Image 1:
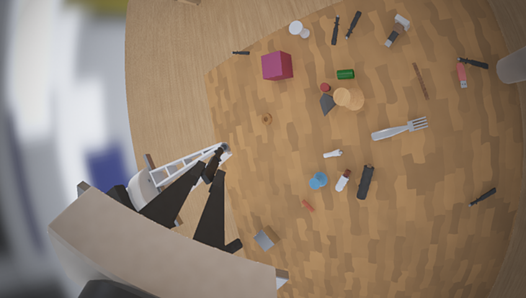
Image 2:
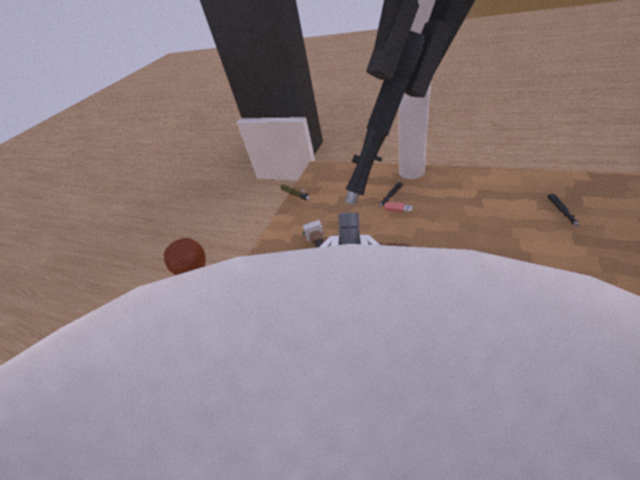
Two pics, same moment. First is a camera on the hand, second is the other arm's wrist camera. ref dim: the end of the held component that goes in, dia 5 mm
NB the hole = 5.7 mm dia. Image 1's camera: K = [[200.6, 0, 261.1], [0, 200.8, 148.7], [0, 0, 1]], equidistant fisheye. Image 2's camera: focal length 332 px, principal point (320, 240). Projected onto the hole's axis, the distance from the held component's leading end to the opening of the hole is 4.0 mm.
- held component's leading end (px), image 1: (221, 148)
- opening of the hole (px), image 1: (224, 146)
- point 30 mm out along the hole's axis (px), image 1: (219, 142)
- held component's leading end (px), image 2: (350, 203)
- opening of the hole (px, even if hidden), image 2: (348, 213)
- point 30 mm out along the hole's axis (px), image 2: (346, 144)
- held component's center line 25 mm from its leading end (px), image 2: (372, 145)
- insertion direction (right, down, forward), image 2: [0.03, 1.00, -0.02]
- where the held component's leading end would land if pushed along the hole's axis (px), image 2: (350, 212)
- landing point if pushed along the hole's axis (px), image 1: (221, 149)
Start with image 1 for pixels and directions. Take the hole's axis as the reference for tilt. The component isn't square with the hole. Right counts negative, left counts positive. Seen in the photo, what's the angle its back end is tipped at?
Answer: 2°
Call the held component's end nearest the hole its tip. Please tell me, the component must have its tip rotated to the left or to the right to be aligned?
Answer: To the left.
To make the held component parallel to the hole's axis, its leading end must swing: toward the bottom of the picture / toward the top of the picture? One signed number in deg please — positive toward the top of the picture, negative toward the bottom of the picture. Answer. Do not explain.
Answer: -27
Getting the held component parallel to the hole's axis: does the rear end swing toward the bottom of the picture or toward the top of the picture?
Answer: up
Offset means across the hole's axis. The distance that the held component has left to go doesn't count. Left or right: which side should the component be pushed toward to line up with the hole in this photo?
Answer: right
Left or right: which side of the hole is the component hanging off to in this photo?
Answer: left
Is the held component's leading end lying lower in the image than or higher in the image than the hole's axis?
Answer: lower
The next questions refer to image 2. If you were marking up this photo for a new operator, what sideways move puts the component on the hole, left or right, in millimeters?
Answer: Left, 0.9 mm
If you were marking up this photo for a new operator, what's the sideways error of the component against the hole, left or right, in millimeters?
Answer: Right, 0.9 mm
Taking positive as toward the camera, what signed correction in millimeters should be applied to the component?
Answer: -3.3 mm
